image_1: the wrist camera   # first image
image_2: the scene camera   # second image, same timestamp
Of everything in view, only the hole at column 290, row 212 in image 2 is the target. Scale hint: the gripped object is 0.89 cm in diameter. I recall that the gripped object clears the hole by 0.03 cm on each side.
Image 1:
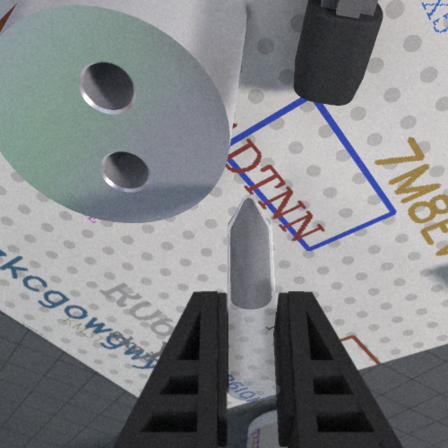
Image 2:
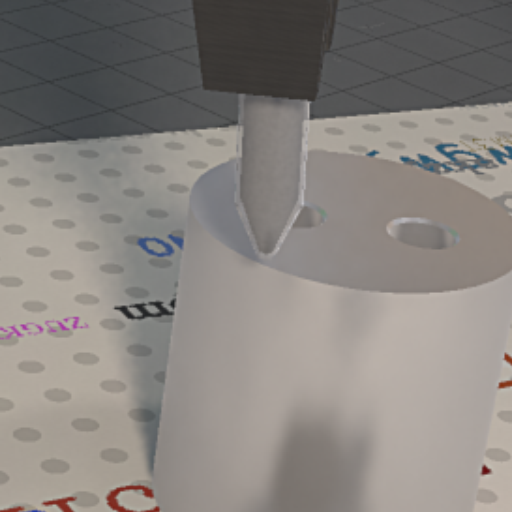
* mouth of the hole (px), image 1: (125, 172)
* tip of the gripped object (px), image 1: (248, 198)
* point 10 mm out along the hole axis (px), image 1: (116, 205)
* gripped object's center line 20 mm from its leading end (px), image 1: (250, 277)
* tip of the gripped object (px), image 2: (265, 255)
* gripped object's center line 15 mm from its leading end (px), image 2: (271, 152)
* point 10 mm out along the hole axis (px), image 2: (300, 147)
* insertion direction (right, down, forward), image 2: [-0.17, 0.91, 0.37]
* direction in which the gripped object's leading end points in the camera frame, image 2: [-0.09, 0.89, 0.46]
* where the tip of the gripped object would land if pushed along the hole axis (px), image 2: (261, 287)
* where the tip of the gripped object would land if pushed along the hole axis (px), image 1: (250, 183)

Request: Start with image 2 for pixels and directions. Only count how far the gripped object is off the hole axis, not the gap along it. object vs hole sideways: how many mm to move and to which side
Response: 2 mm, right

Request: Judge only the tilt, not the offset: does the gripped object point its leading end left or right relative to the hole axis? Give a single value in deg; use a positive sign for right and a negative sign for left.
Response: +4.5

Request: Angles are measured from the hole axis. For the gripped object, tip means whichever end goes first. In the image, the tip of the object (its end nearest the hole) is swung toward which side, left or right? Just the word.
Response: right

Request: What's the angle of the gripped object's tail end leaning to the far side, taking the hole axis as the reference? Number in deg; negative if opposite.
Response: -4.9

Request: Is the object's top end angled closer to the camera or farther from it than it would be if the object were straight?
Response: It's angled closer to the camera.

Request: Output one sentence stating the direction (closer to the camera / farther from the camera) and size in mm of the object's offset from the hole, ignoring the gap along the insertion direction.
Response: The object is 26 mm closer to the camera.

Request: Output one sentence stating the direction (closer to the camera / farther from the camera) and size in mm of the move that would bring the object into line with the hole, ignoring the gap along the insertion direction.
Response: Move it 26 mm farther from the camera.
